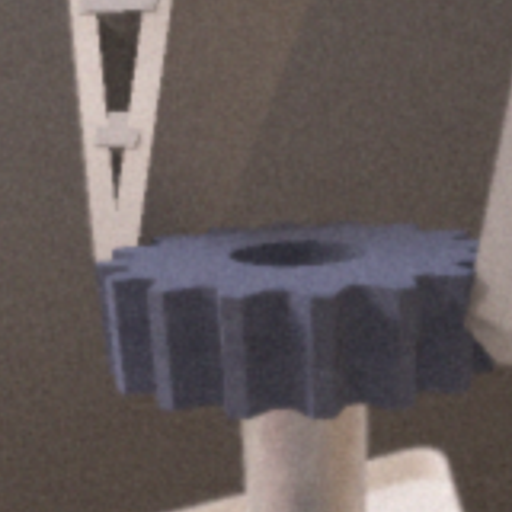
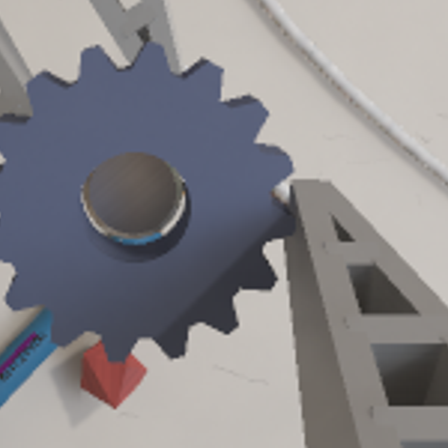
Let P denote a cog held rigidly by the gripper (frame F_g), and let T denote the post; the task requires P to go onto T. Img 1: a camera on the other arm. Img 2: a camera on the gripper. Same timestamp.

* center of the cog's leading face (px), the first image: (301, 360)
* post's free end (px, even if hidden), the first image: (302, 373)
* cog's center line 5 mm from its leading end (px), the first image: (300, 305)
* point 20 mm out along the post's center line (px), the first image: (295, 136)
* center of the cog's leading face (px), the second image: (133, 193)
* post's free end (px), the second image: (132, 191)
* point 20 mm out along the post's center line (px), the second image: (134, 224)
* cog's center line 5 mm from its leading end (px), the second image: (134, 200)
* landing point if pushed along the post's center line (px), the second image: (133, 191)
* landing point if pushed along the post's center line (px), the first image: (302, 373)
